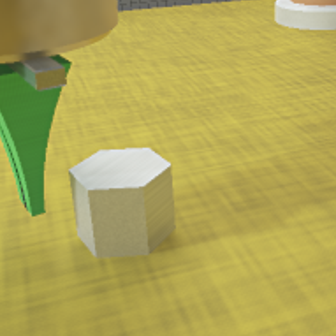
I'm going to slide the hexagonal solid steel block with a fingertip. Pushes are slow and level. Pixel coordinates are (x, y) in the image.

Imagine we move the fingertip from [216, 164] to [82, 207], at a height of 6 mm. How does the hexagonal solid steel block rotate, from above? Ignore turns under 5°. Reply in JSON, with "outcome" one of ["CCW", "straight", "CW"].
{"outcome": "CCW"}
